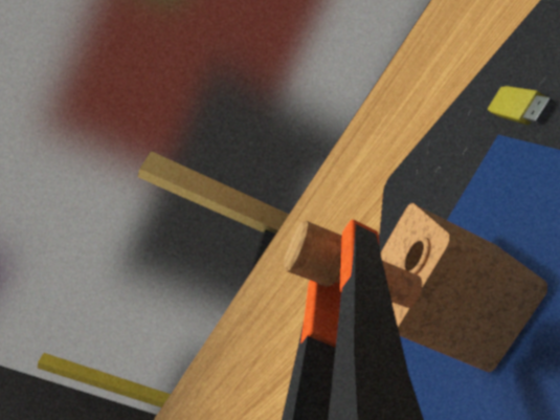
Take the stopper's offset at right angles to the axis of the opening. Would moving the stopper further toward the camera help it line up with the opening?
No
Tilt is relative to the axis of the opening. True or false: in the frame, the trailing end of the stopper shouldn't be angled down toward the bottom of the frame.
True
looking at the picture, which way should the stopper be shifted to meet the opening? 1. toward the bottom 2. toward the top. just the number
2
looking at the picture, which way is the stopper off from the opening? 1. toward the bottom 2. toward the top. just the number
1
